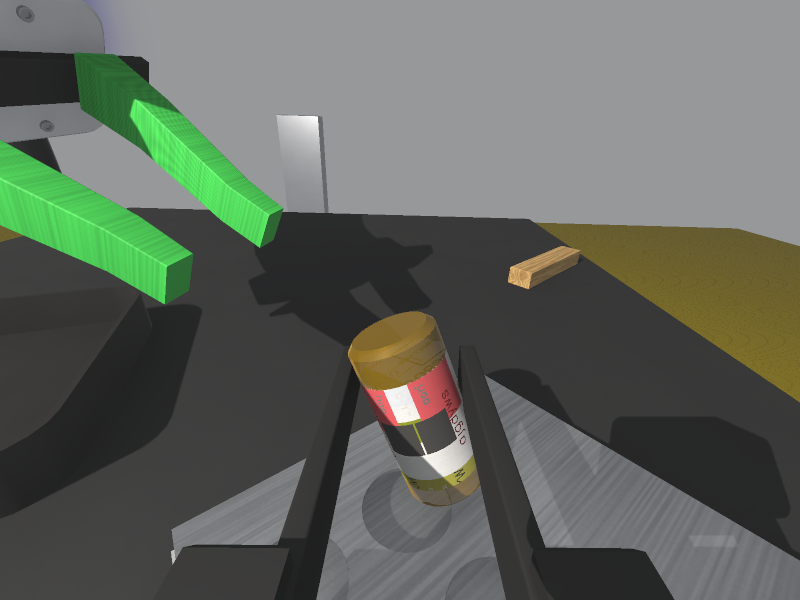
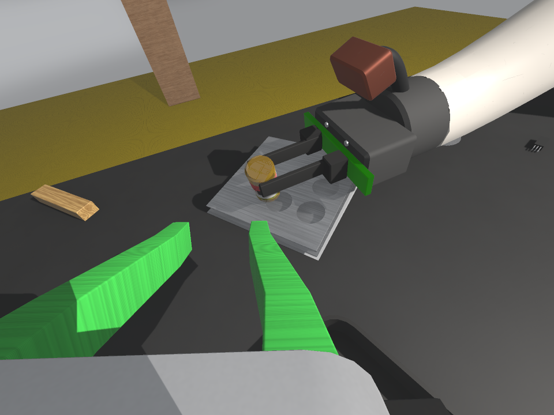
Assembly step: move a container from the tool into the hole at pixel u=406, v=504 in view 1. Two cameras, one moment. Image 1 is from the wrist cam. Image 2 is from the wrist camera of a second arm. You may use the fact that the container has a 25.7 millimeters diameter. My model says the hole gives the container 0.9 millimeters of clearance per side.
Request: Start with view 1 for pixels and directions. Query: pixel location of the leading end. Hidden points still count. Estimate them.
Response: (448, 473)

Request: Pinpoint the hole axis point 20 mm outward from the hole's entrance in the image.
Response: (406, 456)

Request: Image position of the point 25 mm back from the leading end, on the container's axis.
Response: (421, 409)

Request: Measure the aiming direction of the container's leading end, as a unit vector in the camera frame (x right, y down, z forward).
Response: [0.35, 0.90, 0.27]

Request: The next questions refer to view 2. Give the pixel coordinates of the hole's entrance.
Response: (278, 201)

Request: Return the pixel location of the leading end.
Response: (268, 191)

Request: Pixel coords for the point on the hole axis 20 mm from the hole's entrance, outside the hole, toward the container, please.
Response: (275, 187)

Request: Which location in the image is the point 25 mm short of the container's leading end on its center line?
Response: (264, 181)

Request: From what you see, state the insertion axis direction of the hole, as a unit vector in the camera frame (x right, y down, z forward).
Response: [0.16, 0.63, 0.76]

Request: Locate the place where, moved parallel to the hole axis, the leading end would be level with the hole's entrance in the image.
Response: (269, 195)

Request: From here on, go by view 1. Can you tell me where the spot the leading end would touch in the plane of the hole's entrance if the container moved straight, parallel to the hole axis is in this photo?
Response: (447, 487)

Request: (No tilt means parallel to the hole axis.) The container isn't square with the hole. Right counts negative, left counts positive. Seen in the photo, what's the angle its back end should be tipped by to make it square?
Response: -20.1°

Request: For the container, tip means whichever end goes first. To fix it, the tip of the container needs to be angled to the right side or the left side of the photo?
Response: It needs to be angled to the left side.

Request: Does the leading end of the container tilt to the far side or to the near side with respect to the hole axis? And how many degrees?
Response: 4.2° to the near side

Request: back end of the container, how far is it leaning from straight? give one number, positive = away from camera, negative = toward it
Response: +4.2°

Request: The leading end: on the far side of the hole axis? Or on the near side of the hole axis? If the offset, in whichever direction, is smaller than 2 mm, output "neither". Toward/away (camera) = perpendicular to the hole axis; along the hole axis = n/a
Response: far side

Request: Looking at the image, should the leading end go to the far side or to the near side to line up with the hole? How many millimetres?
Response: 7.0 mm to the near side

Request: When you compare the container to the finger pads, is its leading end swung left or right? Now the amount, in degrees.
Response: 19.7° right
